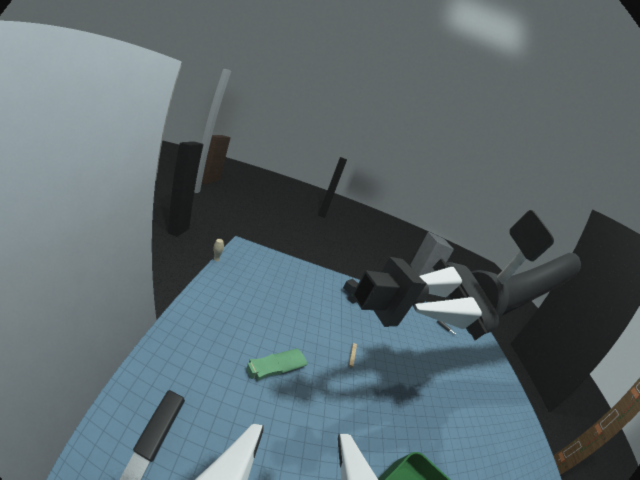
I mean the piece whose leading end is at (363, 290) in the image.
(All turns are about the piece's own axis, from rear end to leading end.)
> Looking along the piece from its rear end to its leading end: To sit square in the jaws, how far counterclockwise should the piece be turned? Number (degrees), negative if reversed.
14
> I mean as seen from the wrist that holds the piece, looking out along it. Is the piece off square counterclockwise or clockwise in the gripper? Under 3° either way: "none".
Clockwise
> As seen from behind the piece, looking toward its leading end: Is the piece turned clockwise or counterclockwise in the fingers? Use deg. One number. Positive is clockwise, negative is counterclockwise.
14
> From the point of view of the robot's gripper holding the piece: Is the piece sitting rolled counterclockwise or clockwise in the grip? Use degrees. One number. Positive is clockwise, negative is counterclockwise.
14
